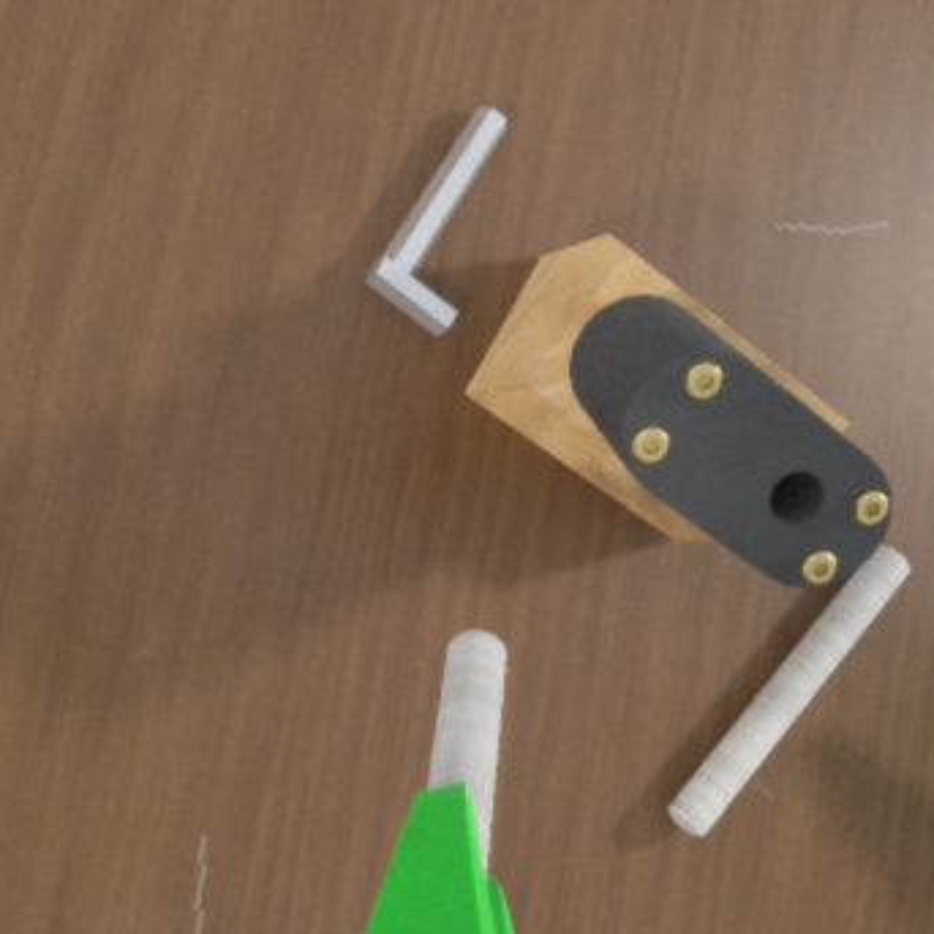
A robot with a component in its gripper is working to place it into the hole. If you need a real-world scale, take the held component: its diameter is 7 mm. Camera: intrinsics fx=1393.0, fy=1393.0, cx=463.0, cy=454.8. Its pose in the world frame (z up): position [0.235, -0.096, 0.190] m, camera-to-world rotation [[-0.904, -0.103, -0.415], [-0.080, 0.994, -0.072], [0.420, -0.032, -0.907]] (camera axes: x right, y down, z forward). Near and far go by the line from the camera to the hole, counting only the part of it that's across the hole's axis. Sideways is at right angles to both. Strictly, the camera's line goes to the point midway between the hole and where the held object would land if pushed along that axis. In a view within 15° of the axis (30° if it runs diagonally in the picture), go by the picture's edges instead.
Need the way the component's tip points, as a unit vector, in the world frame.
[-0.37, -0.60, -0.71]

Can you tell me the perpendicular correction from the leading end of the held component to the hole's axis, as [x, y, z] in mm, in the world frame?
[-36.3, -18.5, 16.5]

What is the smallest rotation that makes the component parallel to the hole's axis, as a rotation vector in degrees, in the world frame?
[14, -11, 2]

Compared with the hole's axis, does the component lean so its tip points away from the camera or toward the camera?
toward

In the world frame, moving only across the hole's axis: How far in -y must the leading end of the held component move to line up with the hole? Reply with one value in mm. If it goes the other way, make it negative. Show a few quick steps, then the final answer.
Move right ≈ 42.7 mm, along [-0.68, -0.60, 0.43]
Move away from the camera ≈ 10.4 mm, along [-0.71, 0.69, -0.16]
y: 42.7 × -0.6 + 10.4 × 0.69 = -18.4 mm
Answer: +18.4

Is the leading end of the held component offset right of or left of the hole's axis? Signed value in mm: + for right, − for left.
-42.7

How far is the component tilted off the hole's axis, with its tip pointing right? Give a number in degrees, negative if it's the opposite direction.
+18

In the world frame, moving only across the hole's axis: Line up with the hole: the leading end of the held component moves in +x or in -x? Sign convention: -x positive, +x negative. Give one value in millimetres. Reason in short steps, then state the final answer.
Move right ≈ 42.7 mm, along [-0.68, -0.60, 0.43]
Move away from the camera ≈ 10.4 mm, along [-0.71, 0.69, -0.16]
x: 42.7 × -0.68 + 10.4 × -0.71 = -36.4 mm
Answer: +36.4
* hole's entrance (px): (796, 497)
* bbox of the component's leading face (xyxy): [452, 631, 501, 669]
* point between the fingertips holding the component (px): (463, 845)
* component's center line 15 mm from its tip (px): (466, 739)
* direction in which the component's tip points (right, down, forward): [0.09, -0.53, 0.84]
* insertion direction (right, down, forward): [-0.16, -0.36, 0.92]
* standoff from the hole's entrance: 7.6 mm
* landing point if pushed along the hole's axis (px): (466, 620)
